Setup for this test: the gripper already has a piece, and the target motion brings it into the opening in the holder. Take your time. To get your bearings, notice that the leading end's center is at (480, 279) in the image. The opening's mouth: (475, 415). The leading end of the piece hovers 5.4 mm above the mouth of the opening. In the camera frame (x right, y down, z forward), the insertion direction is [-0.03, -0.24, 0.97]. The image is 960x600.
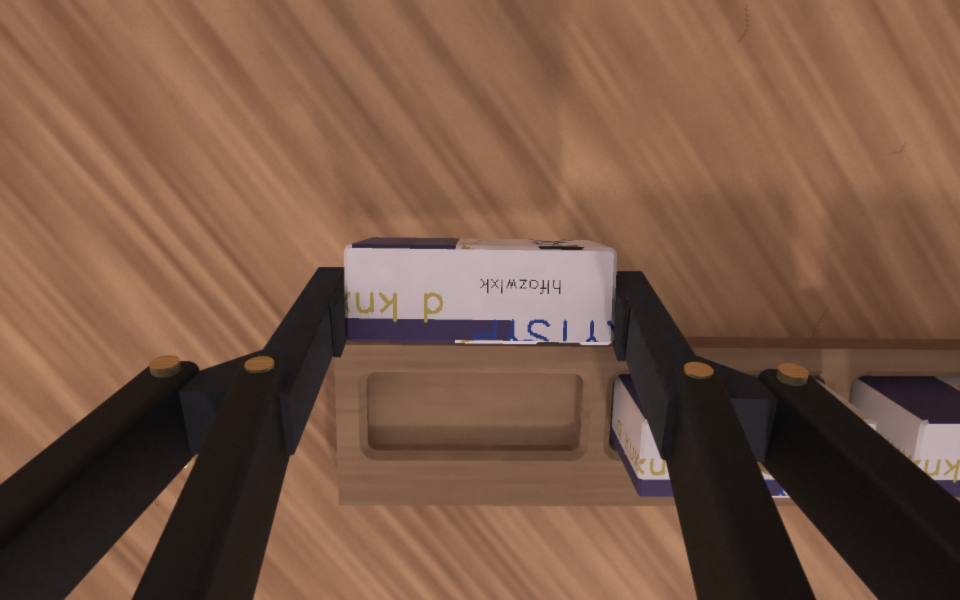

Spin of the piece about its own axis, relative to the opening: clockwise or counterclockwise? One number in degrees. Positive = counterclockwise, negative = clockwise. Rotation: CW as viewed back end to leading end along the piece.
0.2
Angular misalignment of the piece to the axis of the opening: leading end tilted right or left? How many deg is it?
1.3° right
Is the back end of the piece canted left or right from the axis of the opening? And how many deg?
1.3° left
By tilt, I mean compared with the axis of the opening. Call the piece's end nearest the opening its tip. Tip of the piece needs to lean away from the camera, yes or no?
No
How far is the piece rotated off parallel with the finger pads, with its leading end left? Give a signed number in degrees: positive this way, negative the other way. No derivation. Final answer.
0.0
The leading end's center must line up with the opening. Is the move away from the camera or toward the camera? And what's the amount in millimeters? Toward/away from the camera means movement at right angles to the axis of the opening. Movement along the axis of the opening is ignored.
38.5 mm away
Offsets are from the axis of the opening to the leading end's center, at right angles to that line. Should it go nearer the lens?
No
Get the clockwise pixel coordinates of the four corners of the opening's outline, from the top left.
(365, 374), (585, 376), (580, 454), (366, 453)
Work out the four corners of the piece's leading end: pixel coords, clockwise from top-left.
(370, 240), (590, 243), (588, 318), (371, 315)
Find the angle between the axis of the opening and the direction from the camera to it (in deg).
22.9
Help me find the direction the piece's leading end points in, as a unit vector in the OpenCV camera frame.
[0.00, -0.13, 0.99]
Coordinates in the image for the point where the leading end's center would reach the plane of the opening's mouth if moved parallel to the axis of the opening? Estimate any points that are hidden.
(479, 275)
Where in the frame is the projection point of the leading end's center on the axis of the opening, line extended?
(475, 423)
